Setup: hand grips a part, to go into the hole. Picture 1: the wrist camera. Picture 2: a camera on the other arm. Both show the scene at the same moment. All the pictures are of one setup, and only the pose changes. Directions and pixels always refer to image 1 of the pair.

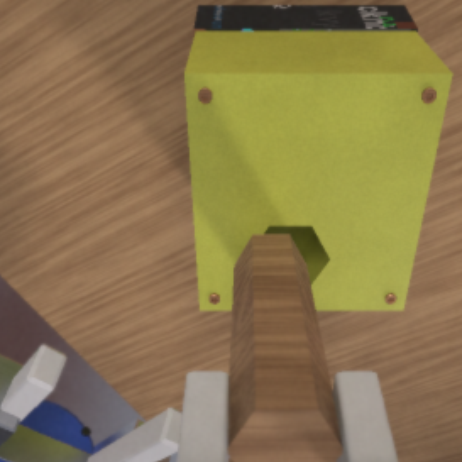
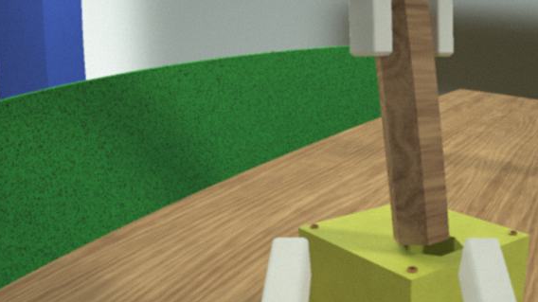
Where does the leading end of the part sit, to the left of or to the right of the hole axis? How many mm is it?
6.2 mm left

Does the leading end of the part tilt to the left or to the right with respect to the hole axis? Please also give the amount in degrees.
1° left

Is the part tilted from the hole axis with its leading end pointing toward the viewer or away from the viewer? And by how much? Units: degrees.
8° away

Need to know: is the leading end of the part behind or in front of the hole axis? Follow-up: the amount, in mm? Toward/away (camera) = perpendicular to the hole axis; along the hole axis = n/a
0.8 mm in front
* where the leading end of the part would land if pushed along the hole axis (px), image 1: (270, 259)
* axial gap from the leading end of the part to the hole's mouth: 4.1 mm

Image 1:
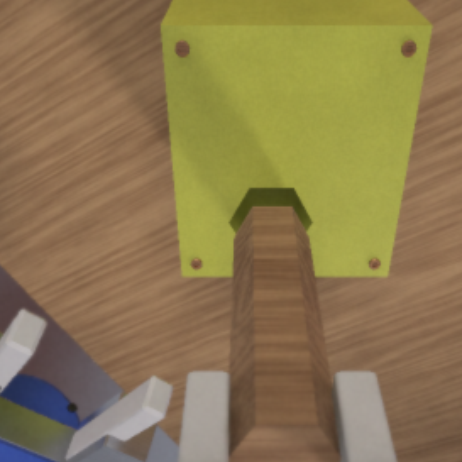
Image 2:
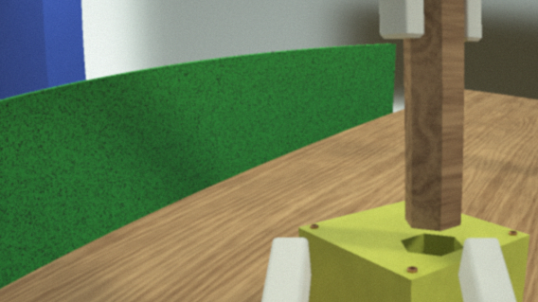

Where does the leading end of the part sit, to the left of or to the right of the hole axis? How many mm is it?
0.0 mm

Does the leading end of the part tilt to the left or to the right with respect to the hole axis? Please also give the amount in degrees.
0°

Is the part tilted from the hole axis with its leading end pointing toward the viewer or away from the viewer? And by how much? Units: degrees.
0°

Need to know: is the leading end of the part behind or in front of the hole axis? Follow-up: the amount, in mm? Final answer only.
0.0 mm
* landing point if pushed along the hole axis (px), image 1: (270, 222)
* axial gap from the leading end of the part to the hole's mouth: 9.8 mm

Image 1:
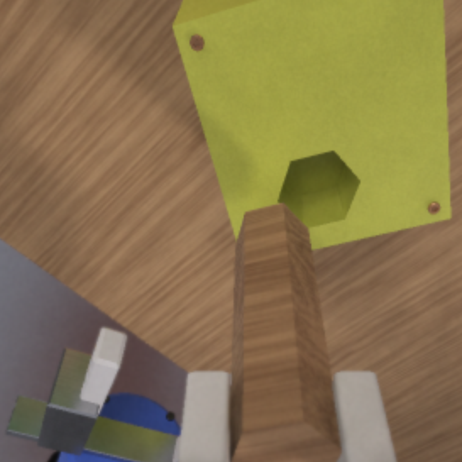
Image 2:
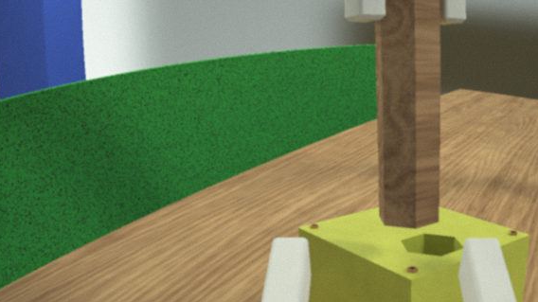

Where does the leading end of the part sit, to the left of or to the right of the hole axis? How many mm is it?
16.9 mm left

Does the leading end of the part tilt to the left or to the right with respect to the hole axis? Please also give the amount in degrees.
0°

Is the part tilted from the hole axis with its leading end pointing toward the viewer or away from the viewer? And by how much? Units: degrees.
0°

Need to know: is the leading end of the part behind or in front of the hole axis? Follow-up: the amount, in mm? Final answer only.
5.4 mm behind
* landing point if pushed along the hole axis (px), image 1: (270, 214)
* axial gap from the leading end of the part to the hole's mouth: 15.7 mm
